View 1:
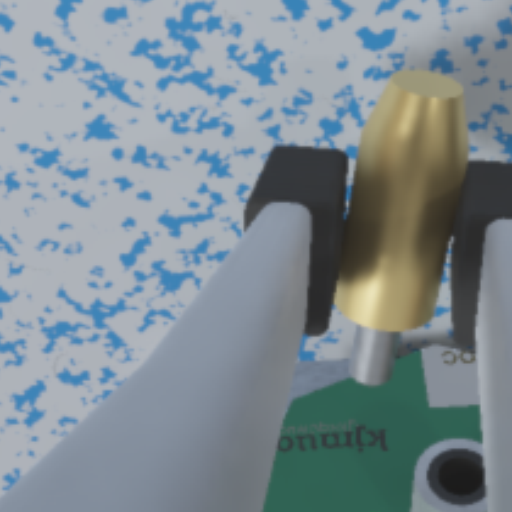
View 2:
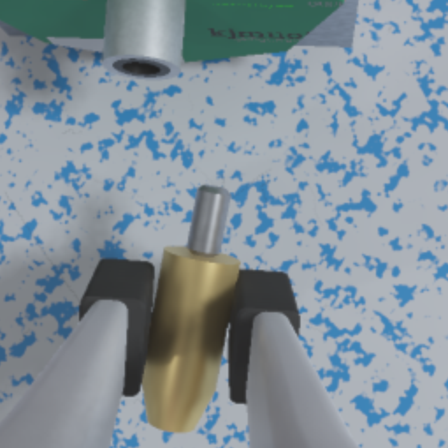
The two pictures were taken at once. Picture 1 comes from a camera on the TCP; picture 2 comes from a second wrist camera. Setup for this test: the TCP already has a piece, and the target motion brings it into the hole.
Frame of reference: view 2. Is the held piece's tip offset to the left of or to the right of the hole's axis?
right
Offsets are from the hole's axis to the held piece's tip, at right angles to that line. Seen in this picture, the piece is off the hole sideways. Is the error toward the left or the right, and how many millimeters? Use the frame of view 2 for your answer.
Toward the right, 12.8 mm
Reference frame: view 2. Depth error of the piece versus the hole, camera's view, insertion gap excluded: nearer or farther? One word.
farther
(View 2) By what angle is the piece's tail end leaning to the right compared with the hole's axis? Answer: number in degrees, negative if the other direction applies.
-6
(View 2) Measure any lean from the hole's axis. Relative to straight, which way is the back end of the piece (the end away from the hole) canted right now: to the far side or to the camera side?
Far side
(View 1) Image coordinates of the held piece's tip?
(369, 376)
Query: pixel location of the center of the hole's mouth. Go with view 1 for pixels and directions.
(460, 476)
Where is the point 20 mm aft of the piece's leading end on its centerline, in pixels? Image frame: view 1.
(397, 236)
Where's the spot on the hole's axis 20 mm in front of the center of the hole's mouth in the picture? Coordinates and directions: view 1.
(473, 377)
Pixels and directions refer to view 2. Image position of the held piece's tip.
(215, 186)
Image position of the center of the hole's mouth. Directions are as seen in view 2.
(141, 68)
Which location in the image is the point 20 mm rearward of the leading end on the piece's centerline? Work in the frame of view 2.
(192, 308)
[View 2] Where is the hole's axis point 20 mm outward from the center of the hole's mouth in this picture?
(132, 194)
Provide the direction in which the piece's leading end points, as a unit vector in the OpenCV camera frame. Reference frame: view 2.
[0.19, -0.97, -0.15]
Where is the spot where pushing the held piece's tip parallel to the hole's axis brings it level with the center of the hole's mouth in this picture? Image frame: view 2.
(222, 76)
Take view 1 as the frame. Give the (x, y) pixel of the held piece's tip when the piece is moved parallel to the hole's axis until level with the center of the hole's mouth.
(365, 464)
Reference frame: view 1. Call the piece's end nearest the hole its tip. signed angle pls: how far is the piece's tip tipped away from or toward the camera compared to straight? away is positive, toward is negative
-14°
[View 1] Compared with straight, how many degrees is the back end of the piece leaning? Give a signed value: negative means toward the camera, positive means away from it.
+14°
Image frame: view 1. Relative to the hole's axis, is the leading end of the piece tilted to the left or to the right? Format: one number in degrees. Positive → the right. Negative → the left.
-6
